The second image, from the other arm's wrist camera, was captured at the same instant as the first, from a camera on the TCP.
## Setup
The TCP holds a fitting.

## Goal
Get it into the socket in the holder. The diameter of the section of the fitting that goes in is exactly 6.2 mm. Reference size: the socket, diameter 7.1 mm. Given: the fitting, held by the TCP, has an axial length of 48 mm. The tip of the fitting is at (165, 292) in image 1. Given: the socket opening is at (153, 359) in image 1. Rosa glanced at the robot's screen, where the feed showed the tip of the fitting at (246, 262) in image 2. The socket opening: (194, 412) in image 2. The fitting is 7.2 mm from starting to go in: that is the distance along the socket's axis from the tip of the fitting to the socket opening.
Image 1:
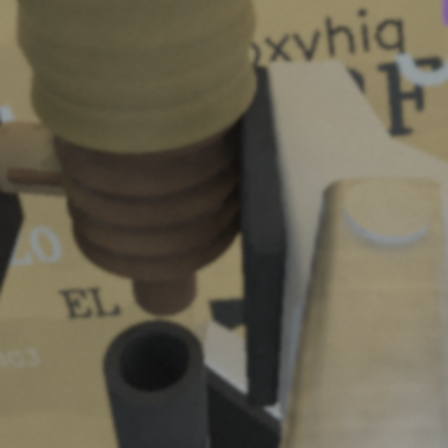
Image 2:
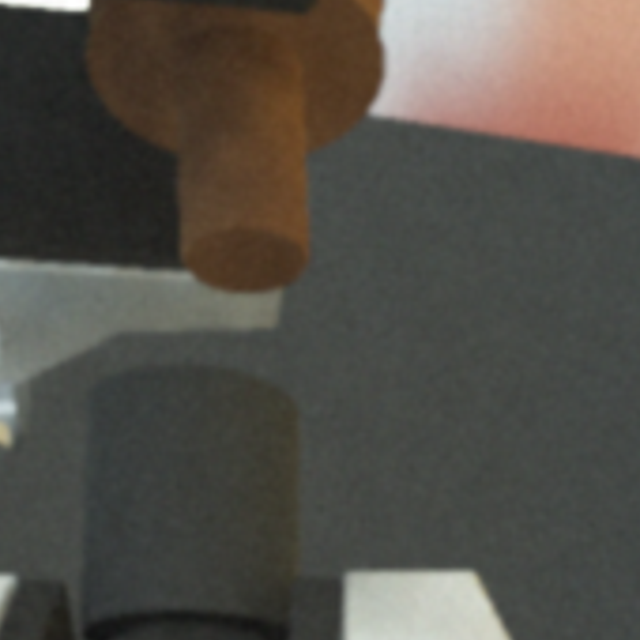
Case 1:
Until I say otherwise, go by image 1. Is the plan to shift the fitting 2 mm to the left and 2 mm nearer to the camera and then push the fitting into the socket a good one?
Not yet. Tilt the fitting's tail end 2° further from the camera, pivoting on its tip. Then make that move, and guide it straight in.
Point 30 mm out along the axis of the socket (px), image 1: (123, 108)
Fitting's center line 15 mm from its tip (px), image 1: (153, 175)
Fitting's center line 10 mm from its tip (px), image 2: (239, 77)
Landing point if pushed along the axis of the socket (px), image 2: (244, 401)
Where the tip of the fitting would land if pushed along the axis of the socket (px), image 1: (170, 339)
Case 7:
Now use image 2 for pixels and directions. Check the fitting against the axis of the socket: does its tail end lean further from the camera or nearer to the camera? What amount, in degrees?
0°
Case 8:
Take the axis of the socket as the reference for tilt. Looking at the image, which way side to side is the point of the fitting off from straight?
Right
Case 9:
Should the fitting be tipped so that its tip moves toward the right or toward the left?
Its tip should move toward the left.
